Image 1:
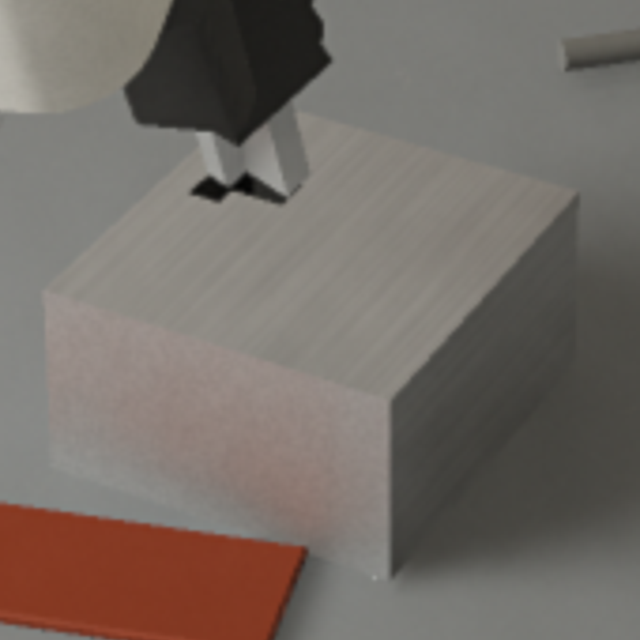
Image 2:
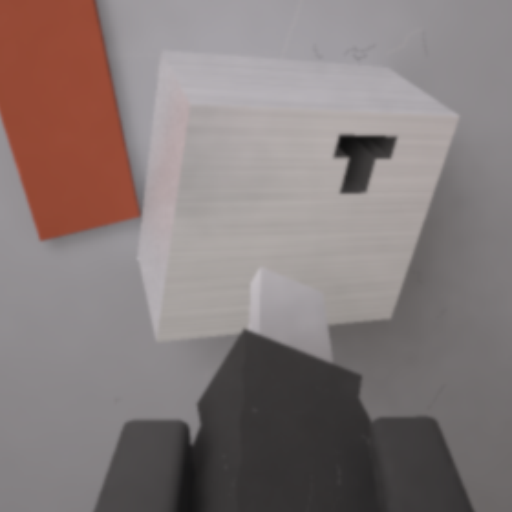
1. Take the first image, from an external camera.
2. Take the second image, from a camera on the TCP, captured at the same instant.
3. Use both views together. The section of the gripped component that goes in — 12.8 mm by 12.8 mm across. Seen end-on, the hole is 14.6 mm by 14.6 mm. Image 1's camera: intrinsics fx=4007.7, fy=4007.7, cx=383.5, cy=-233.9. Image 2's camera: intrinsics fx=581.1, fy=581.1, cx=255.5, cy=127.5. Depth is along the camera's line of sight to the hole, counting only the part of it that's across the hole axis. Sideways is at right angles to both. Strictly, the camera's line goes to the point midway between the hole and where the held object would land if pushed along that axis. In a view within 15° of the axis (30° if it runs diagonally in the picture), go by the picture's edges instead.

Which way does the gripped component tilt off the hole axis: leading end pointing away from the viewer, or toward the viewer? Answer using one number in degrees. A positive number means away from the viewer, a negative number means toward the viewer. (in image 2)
13

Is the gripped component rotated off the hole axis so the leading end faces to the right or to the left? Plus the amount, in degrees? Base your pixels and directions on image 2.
right, 14°

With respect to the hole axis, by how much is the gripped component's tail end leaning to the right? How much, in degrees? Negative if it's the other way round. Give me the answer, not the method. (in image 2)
-14

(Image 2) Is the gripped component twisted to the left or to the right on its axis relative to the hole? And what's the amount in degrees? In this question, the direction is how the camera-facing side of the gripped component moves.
right, 16°

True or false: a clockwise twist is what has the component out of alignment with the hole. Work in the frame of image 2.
True

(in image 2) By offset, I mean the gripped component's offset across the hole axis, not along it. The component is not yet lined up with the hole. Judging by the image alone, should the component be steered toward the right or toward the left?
Toward the right

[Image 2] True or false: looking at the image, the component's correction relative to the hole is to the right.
True
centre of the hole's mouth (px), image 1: (251, 183)
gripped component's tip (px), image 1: (269, 168)
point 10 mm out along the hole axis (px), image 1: (251, 128)
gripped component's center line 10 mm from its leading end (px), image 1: (257, 123)
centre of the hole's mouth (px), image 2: (360, 165)
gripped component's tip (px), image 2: (275, 303)
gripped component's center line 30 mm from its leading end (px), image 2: (279, 447)
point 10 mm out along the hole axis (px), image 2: (383, 188)
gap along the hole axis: 2.2 cm
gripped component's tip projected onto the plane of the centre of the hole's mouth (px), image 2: (242, 234)
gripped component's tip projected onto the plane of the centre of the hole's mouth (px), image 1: (271, 292)
